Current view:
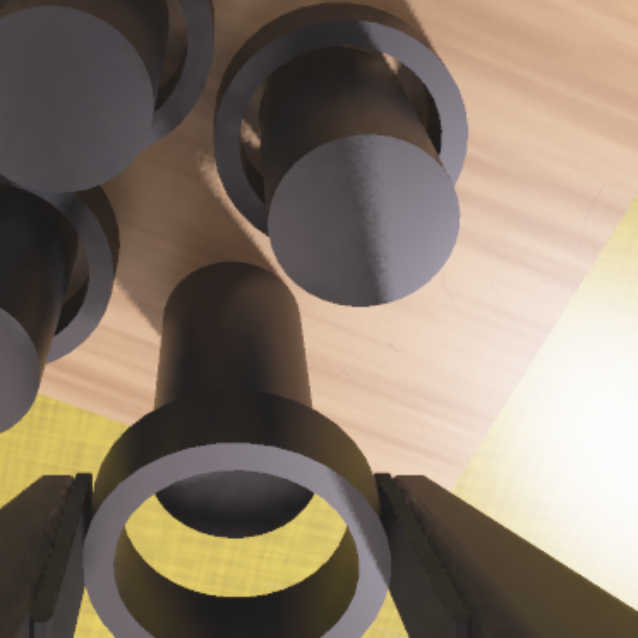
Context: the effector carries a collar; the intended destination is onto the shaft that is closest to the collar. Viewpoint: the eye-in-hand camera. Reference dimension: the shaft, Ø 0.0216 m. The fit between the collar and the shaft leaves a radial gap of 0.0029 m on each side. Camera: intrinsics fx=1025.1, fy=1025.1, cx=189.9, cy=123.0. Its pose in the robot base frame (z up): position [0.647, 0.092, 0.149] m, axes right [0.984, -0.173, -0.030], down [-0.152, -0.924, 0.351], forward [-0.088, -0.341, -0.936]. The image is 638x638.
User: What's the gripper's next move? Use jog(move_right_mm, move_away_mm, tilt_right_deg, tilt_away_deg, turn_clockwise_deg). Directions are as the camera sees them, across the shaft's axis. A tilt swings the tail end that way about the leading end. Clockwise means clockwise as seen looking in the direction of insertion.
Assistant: jog(-0.1, -1.1, 0, 0, 0)

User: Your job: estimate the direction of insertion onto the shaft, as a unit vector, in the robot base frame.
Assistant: [0.00, 0.00, -1.00]

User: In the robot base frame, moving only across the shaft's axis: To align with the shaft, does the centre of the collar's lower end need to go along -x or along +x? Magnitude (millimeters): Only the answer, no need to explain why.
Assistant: 0 mm

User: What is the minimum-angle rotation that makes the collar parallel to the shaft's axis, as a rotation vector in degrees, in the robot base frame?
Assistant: [0, 0, 0]
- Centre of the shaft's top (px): (233, 469)
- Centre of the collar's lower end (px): (234, 509)
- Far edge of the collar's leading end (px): (236, 618)
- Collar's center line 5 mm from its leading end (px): (235, 539)
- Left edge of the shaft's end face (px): (148, 470)
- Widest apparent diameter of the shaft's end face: 172 px
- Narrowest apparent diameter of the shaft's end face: 140 px
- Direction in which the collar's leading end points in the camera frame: [0.03, -0.35, 0.94]
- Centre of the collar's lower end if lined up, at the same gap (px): (234, 501)
